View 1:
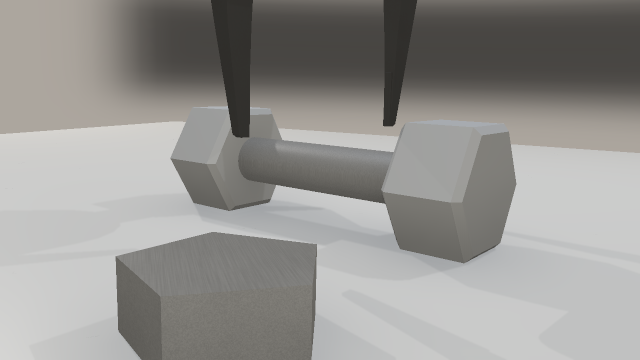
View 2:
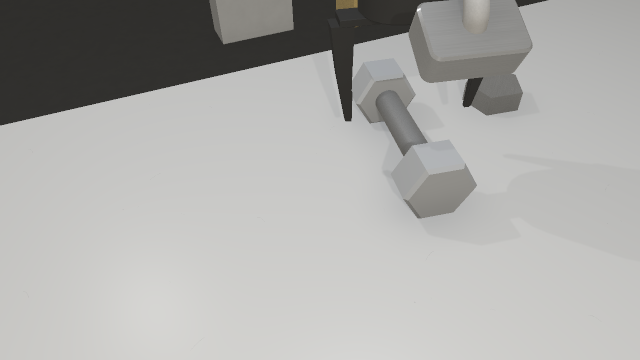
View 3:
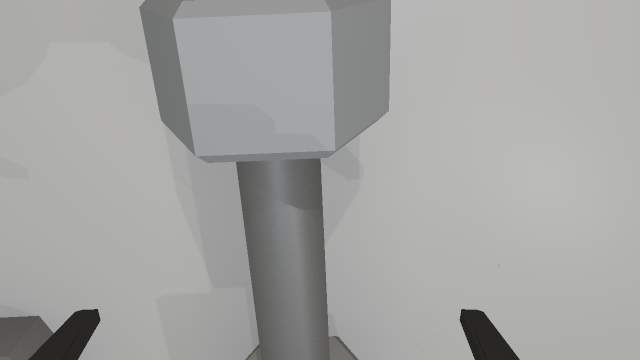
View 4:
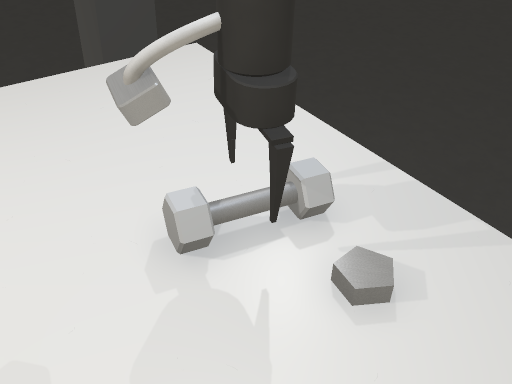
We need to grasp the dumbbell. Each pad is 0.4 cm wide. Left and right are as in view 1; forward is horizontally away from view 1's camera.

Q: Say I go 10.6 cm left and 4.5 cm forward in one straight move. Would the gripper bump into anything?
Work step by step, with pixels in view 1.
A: Path of the gripper's tip: (325, 130) to (135, 119)
Height above the table: 4.6 cm to 4.6 cm
Nothing is in the way.
Answer: No
